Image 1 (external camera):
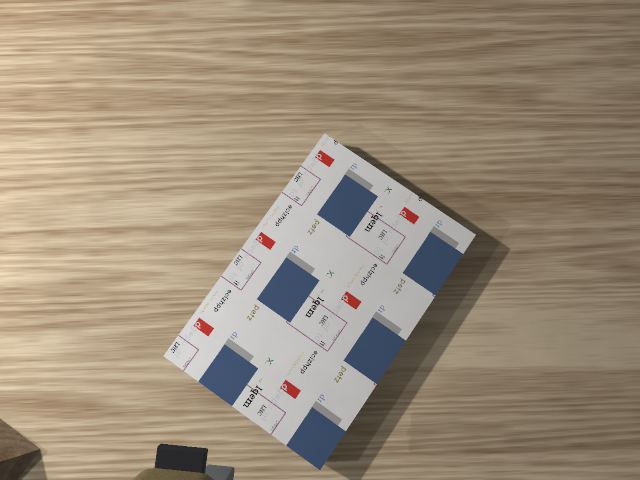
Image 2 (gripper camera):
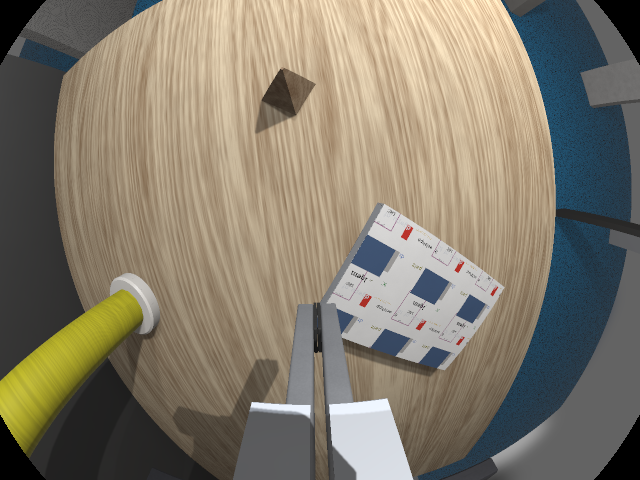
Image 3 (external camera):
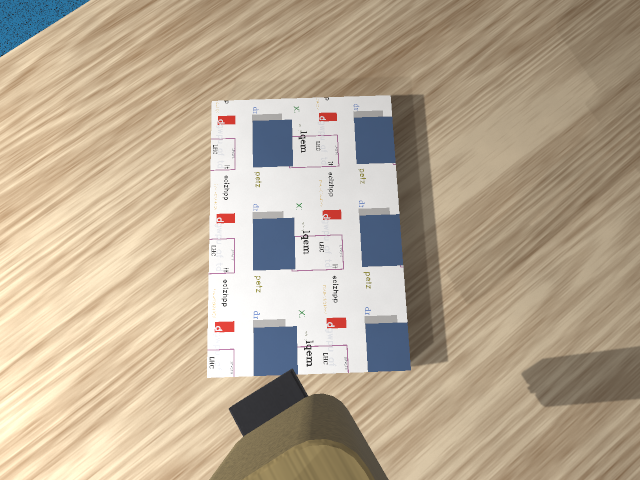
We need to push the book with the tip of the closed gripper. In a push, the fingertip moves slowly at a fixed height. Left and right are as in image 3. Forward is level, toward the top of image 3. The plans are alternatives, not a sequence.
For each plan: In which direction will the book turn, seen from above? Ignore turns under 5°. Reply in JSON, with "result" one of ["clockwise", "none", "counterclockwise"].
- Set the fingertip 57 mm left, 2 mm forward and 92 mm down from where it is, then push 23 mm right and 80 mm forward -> {"result": "none"}
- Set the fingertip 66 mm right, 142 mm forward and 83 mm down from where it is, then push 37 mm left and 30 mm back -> {"result": "clockwise"}
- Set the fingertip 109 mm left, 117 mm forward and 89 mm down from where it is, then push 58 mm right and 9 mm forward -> {"result": "none"}
